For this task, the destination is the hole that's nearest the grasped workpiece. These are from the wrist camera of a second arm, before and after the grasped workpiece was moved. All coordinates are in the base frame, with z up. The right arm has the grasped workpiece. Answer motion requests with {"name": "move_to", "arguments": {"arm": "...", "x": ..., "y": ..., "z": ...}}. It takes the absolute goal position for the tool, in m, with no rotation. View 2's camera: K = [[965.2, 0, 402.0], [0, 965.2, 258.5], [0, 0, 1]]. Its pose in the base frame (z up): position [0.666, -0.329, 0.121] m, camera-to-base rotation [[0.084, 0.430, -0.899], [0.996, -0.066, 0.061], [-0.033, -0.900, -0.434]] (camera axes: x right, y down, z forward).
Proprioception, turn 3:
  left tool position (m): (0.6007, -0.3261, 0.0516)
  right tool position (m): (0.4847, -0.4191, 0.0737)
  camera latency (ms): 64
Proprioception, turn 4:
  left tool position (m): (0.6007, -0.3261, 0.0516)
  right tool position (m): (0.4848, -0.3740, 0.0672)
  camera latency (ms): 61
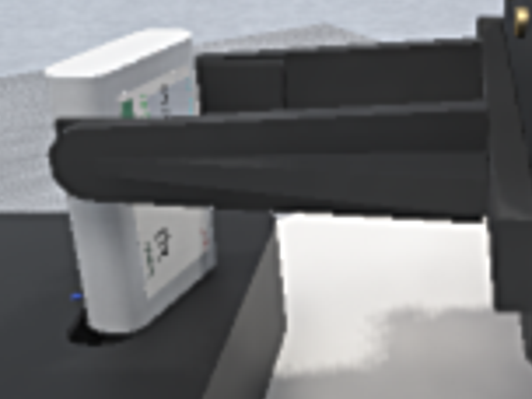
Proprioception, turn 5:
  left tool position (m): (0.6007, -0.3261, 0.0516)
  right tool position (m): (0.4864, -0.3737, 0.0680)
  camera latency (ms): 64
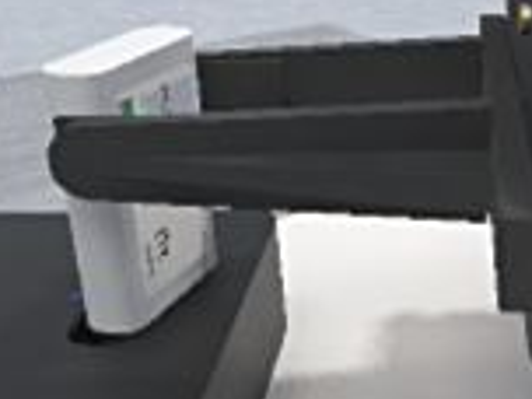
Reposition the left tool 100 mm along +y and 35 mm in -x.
{"name": "move_to", "arguments": {"arm": "left", "x": 0.5657, "y": -0.2261, "z": 0.0516}}
